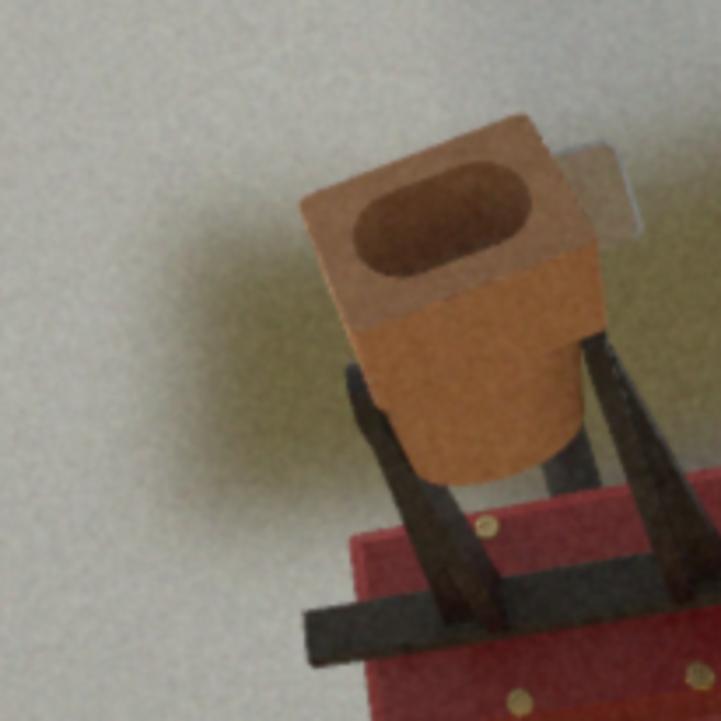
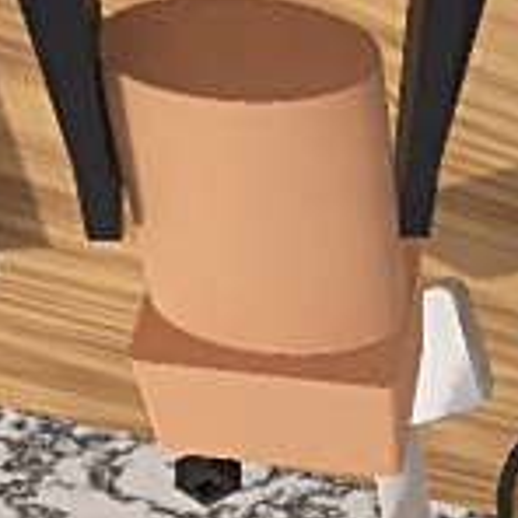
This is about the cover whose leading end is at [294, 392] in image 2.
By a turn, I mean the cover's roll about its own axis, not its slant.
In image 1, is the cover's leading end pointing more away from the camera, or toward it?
Toward

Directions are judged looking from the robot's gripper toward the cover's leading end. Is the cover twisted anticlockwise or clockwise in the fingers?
Clockwise

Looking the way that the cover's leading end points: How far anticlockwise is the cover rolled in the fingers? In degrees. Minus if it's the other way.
-13
